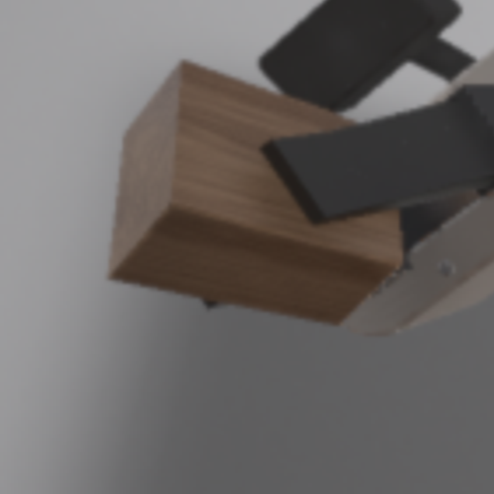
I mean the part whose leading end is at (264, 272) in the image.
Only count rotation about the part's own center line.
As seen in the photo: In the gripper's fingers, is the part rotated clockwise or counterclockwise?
Counterclockwise
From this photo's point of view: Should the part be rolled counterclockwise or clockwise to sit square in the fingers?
Clockwise
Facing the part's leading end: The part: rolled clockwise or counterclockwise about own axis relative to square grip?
Counterclockwise
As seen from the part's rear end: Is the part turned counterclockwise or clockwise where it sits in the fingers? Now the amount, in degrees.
8° clockwise
